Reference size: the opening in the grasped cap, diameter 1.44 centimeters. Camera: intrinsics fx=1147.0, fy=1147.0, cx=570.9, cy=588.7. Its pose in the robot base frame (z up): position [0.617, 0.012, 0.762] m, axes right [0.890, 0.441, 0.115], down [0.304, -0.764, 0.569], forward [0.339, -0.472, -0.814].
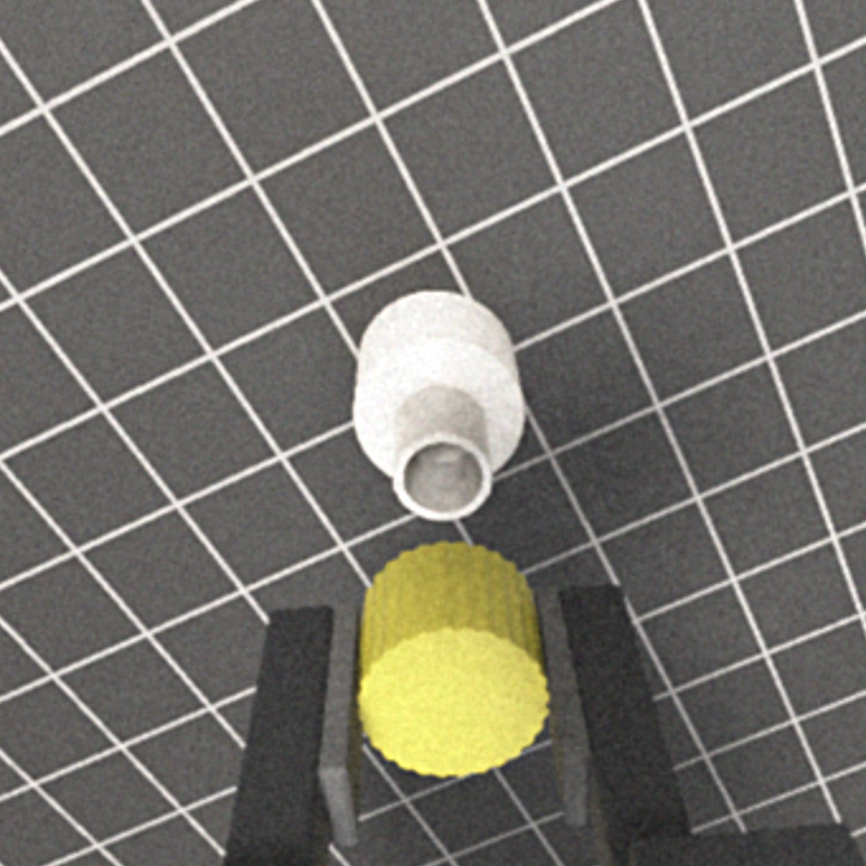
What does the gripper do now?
Shift the grasped cap 1.3 mm closer to the camera. Then guide it straight on.
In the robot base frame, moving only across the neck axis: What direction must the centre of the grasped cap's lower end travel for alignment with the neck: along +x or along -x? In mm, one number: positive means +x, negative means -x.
-0.5
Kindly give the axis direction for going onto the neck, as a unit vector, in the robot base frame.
[0.00, 0.00, -1.00]
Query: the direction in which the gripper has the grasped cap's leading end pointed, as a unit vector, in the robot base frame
[0.01, -0.01, -1.00]
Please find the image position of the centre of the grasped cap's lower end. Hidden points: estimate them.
[449, 614]
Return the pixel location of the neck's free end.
[443, 478]
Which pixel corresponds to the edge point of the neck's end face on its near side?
[440, 434]
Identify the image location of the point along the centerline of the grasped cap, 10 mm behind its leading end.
[452, 668]
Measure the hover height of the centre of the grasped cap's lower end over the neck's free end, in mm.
29.3
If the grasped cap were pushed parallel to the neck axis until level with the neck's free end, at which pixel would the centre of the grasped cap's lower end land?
[443, 486]
